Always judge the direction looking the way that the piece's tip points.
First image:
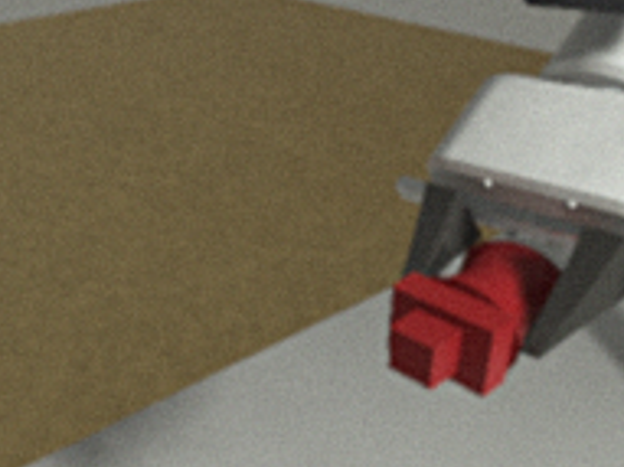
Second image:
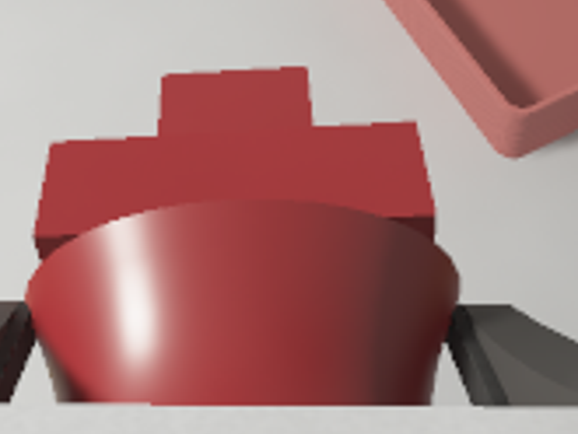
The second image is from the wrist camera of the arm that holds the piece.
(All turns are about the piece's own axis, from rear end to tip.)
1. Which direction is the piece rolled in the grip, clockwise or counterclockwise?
counterclockwise
